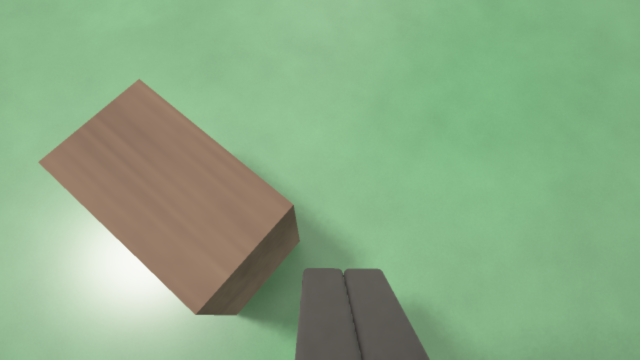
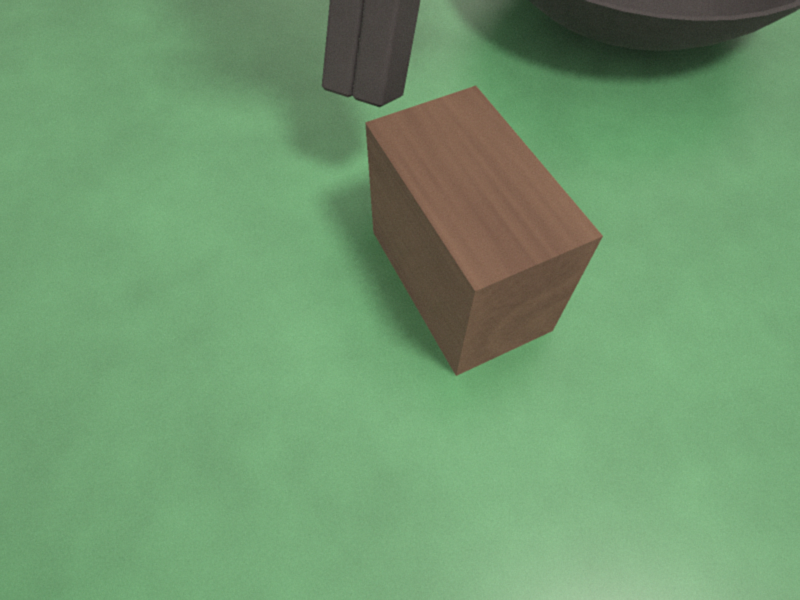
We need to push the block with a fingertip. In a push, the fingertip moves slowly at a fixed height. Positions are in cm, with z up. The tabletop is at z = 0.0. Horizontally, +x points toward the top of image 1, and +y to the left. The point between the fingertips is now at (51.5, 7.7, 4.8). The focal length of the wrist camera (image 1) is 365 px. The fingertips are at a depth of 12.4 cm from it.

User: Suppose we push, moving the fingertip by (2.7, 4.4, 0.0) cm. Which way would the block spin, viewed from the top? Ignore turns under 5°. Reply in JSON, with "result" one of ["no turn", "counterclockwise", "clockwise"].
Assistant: {"result": "no turn"}

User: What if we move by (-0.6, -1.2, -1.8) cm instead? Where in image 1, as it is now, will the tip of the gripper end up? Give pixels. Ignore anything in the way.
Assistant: (371, 320)

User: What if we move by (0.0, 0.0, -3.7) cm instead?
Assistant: (335, 303)
